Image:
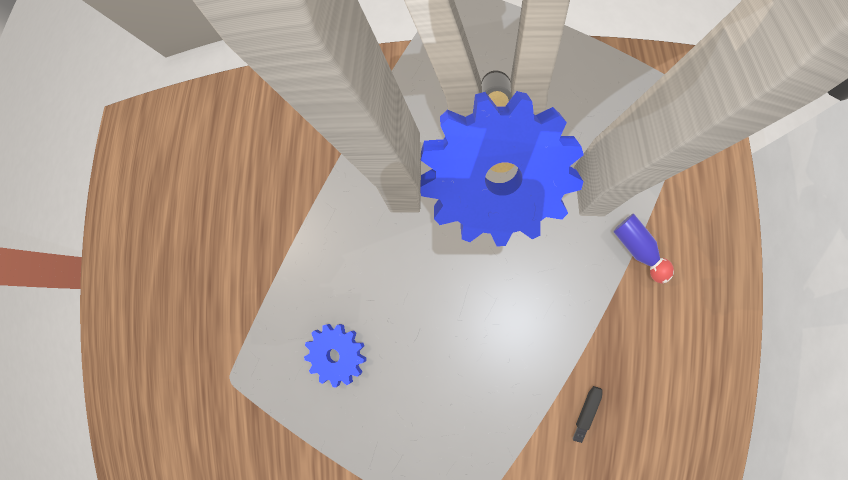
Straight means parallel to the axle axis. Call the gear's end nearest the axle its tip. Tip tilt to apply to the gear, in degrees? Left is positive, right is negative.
-6.8°
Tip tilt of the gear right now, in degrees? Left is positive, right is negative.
+6.8°
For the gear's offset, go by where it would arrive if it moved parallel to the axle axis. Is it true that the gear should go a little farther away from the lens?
No
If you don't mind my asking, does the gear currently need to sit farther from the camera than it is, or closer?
closer
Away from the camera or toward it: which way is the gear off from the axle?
away
